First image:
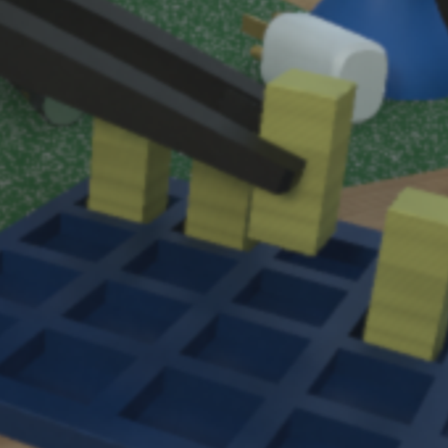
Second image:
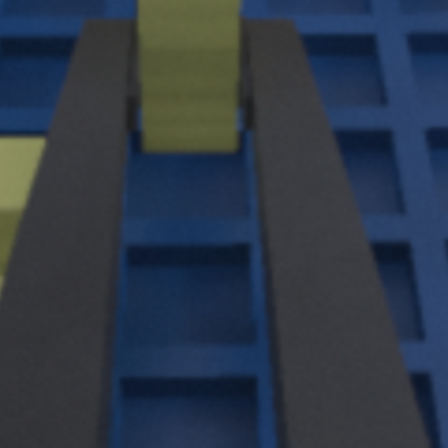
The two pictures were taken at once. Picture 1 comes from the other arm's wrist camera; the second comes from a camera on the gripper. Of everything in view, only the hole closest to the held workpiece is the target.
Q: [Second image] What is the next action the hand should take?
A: It's lined up and straight, so push it straight in.

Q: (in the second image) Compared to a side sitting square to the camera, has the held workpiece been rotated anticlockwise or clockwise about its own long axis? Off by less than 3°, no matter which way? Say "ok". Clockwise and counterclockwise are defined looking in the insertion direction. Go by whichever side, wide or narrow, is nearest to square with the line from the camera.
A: ok
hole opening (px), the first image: (291, 296)
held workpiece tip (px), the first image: (292, 236)
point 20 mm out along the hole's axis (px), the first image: (304, 206)
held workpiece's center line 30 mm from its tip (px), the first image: (311, 93)
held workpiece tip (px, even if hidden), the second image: (189, 121)
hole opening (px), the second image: (187, 173)
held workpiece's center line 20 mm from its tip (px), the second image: (189, 23)
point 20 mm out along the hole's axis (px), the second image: (186, 83)
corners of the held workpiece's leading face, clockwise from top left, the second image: (148, 93), (230, 92), (232, 151), (146, 152)
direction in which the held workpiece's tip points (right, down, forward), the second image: [0.00, 0.78, 0.63]
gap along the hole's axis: 13.3 mm
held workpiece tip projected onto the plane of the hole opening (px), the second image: (190, 180)
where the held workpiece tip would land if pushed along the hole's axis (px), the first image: (283, 295)
